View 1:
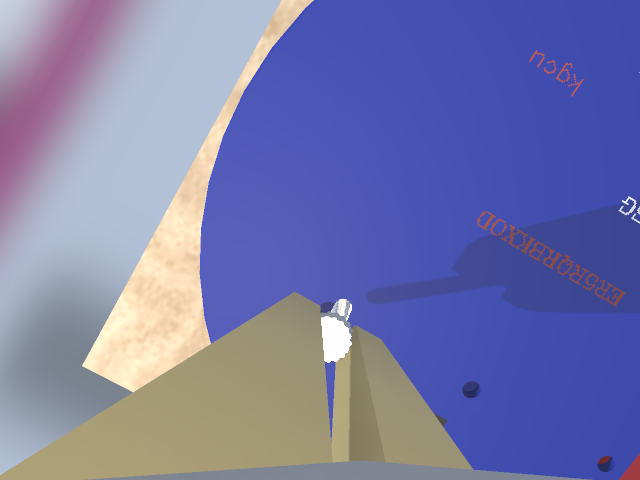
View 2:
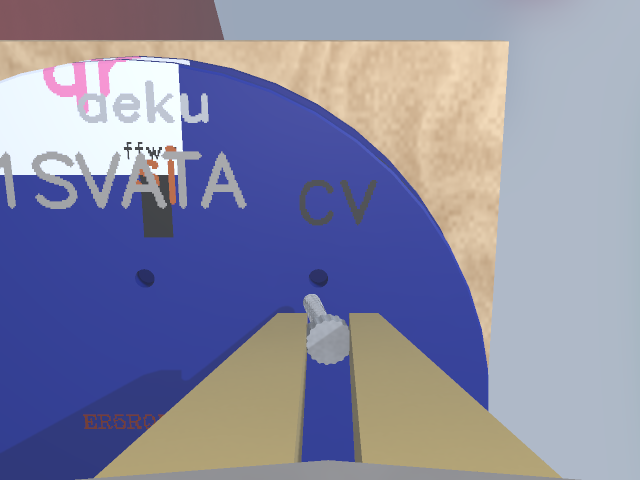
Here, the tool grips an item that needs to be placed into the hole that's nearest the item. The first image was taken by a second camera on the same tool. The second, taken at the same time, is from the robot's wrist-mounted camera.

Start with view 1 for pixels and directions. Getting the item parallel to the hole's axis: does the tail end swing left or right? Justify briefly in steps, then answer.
Tip at (343, 306)
10 mm back along its center line: (335, 323)
If it were straight, that would be at (344, 329)
The difference has a component of 9.3 px left
At about 6.32 px/mm, that's 9.3 / 6.32 = 1.5 mm
Its tail end leans asin(1.5 / 10) = 9° that way, so its tip points right
=> Right
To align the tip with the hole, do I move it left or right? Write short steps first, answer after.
Tip at (343, 306), hole at (328, 310)
Gap along the axis ≈ 3.3 mm
Pushed straight in, it lands at (342, 299)
Its miss has a component of 14.8 px right
Scale that way ≈ 5.72 px/mm
Offset = 14.8 / 5.72 = 2.6 mm
=> Left
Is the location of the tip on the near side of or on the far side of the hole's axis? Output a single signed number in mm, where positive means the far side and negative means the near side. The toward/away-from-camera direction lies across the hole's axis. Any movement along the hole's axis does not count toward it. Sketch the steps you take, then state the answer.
View 1: tip at (343, 306), hole at (328, 310)
View 2: tip at (311, 301), hole at (318, 278)
Let g be the gap along the axis, d the offset away from view 1's camera, and s the offset to the right in view 1
s ≈ 2.6 mm
In view 1 it looks -0.7 mm out along the axis: 0.36 g + 0.93 d - 0.02 s = -0.7
In view 2 it looks 4.0 mm out along the axis: 0.32 g - 0.78 d + 0.53 s = 4.0
Solving: g = 3.3 mm, d = -2.0 mm
=> -2.0
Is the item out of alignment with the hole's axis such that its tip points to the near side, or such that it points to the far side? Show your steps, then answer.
Tip at (343, 306)
10 mm back along its center line: (335, 323)
If it were straight, that would be at (344, 329)
The difference has a component of 5.2 px to the near side
At about 5.89 px/mm, that's 5.2 / 5.89 = 0.9 mm
Its tail end leans asin(0.9 / 10) = 5° that way, so its tip points to the far side
=> Far side
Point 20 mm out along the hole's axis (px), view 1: (328, 358)
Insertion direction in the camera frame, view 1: [0.00, -0.28, 0.96]
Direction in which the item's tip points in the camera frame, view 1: [0.15, -0.20, 0.97]
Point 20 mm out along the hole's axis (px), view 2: (316, 321)
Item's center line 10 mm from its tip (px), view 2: (320, 323)
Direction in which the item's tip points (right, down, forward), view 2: [-0.17, -0.27, 0.95]
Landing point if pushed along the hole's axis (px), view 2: (311, 294)
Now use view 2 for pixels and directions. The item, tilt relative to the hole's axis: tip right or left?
Left
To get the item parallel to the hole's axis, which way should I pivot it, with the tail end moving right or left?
Left
